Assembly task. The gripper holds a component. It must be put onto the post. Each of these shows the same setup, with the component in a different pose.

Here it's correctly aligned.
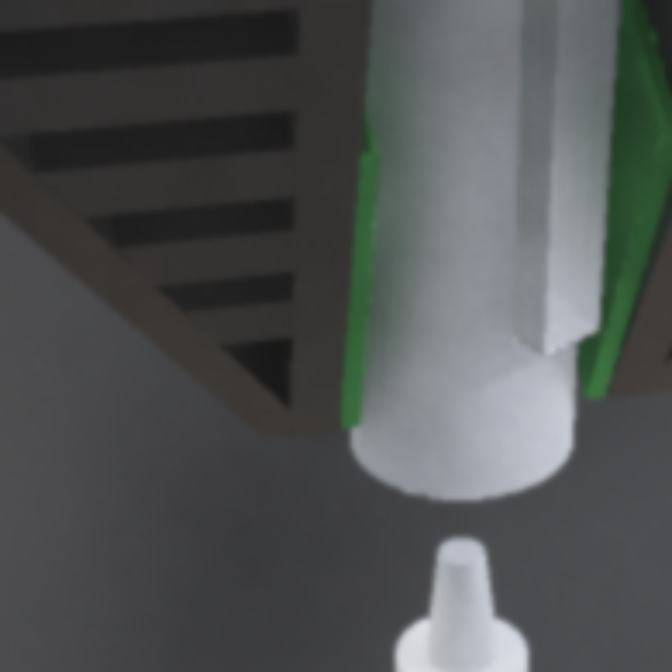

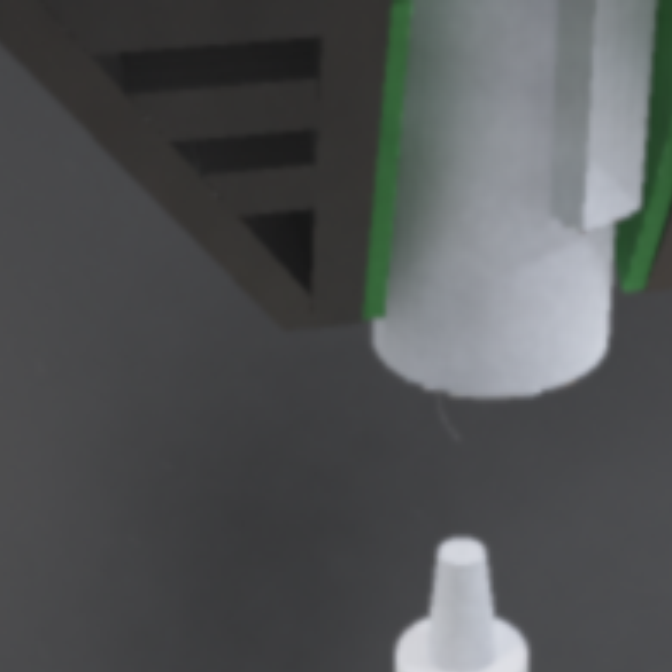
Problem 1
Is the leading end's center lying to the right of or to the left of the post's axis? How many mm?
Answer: 1.7 mm right
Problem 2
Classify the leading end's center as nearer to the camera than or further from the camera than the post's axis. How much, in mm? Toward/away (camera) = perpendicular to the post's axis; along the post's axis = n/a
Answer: 0.7 mm nearer

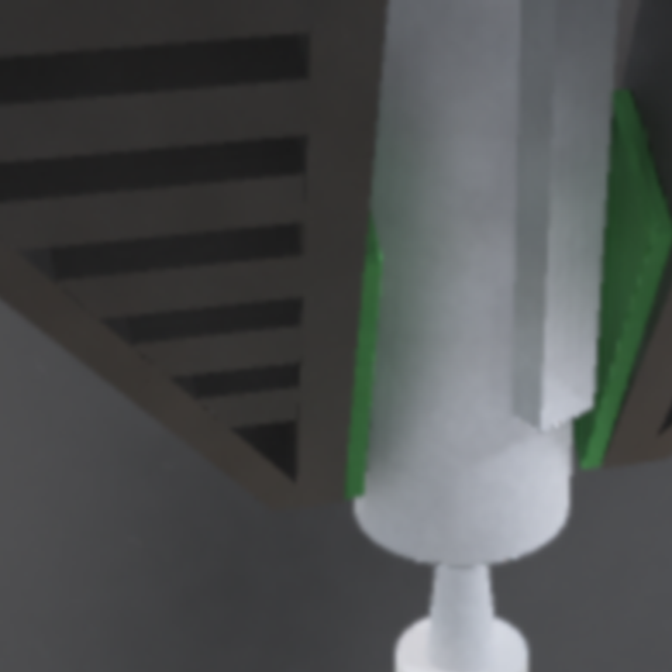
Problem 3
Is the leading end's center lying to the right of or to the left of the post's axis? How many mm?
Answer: 0.0 mm
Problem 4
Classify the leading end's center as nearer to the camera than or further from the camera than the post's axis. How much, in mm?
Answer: 0.1 mm further

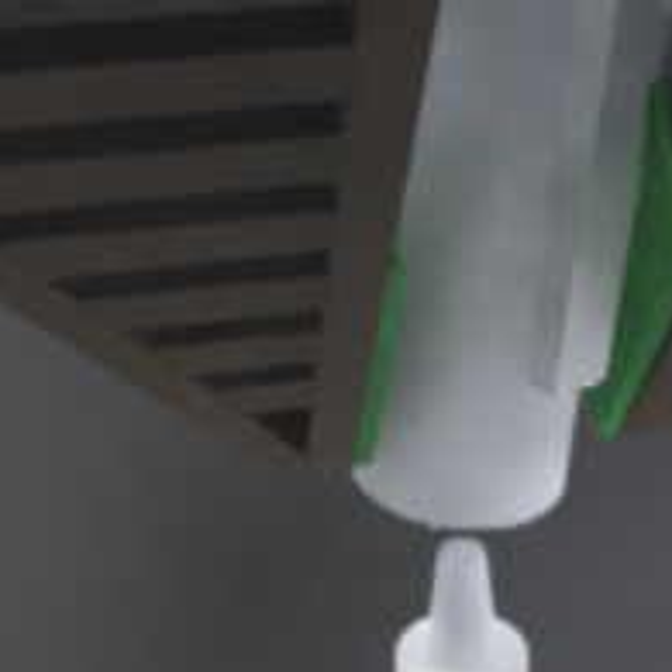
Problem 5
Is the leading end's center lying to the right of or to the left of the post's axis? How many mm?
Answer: 0.3 mm left
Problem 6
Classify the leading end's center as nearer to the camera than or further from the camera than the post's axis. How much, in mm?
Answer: 1.5 mm further

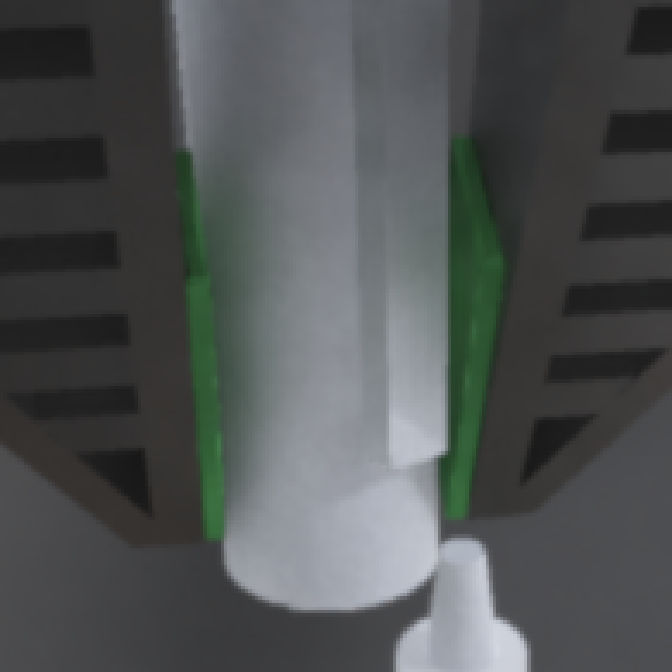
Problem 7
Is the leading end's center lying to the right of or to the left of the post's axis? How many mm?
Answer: 8.5 mm left
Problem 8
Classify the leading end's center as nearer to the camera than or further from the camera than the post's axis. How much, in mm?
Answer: 1.5 mm nearer

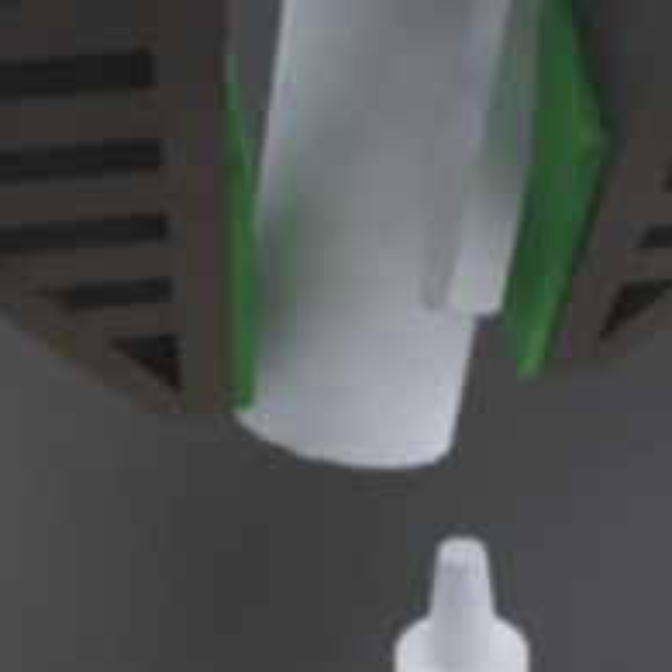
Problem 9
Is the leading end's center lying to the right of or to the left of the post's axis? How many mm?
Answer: 7.6 mm left
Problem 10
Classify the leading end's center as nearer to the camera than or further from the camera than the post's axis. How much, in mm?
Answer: 0.7 mm further

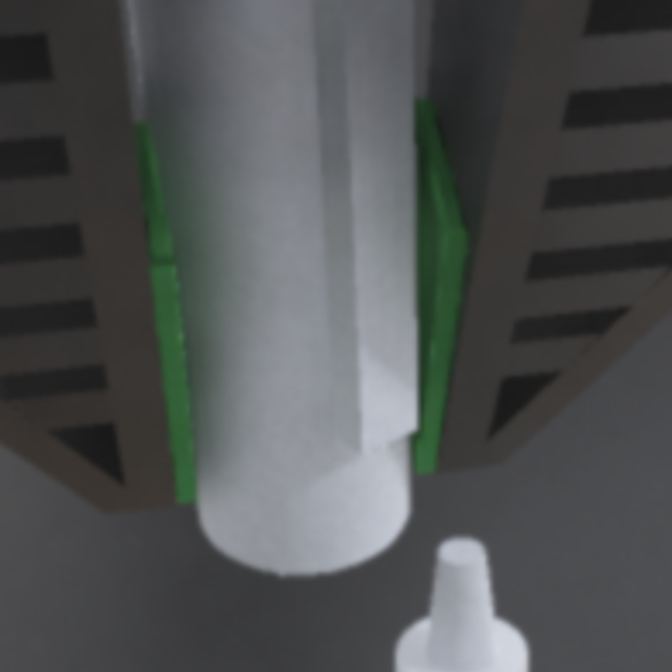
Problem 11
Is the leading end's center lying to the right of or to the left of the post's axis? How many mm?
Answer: 10.3 mm left
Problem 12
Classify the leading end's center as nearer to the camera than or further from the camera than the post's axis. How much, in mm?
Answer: 2.4 mm further

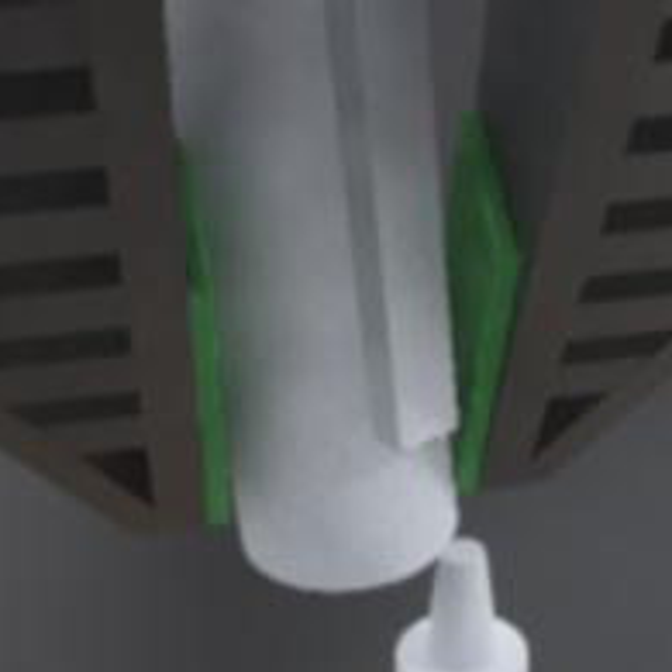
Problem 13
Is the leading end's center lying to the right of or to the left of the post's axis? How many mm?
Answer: 7.3 mm left
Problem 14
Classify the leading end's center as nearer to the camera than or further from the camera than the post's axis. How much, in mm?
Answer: 1.3 mm nearer
